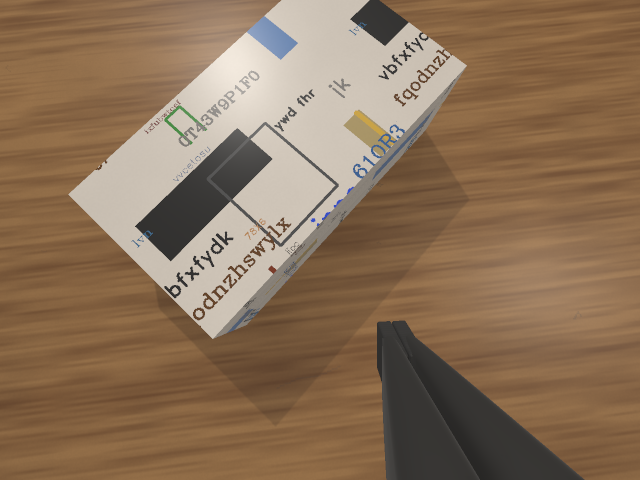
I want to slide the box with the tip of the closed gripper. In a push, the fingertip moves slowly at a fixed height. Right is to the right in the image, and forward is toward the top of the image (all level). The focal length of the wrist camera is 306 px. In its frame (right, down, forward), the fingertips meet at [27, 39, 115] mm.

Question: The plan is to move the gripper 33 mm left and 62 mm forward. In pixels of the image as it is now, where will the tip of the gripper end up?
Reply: [304, 186]

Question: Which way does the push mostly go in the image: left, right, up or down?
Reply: up

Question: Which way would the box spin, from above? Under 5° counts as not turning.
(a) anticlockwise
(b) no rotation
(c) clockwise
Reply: b

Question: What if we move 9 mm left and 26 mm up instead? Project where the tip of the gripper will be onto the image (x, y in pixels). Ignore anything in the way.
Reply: [378, 358]

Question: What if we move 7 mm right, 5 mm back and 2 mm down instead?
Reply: [409, 356]
